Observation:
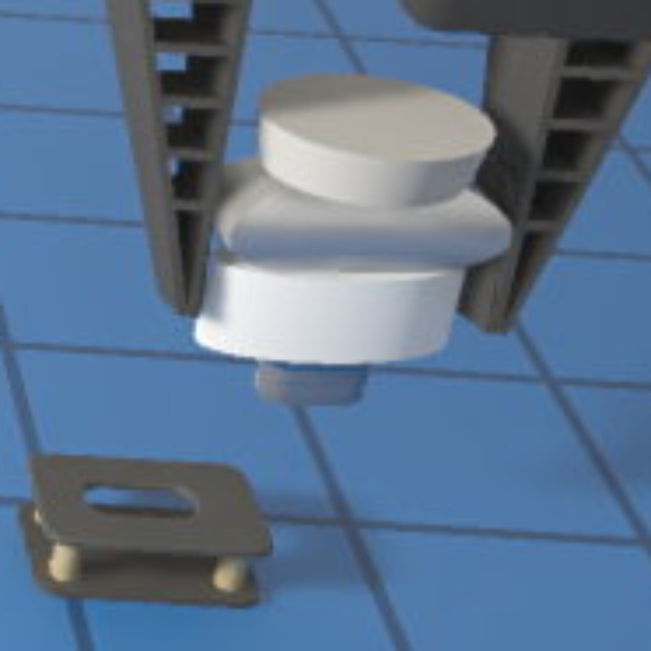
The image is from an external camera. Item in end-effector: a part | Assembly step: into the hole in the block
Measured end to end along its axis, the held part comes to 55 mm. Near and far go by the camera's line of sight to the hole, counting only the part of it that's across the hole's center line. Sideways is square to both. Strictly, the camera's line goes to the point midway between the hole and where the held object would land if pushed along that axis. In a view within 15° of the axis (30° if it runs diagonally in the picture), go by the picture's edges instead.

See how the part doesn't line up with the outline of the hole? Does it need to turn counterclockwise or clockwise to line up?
clockwise

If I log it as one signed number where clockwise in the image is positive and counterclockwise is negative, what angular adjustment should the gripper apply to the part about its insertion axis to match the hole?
6°

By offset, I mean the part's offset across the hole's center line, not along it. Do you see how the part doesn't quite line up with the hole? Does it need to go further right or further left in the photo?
It needs to go further left.

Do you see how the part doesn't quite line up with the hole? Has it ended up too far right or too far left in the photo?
It's ended up too far right.

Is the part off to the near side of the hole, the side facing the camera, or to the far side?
far

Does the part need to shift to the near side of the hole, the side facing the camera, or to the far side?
near

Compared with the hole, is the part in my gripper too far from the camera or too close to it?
It's too far from the camera.

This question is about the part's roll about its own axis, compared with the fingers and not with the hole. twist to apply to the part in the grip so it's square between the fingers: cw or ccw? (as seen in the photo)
cw

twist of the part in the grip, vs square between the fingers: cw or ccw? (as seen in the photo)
ccw
